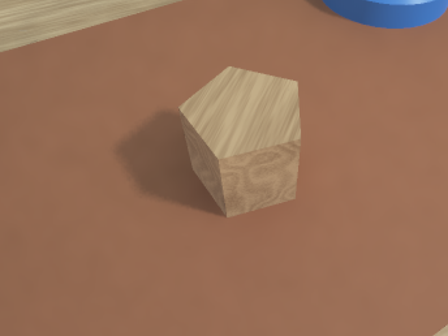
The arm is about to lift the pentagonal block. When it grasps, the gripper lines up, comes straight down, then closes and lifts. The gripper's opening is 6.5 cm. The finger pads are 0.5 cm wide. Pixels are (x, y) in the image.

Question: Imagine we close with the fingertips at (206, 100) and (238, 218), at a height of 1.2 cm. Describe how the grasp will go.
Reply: It's held firmly, and lifts cleanly.
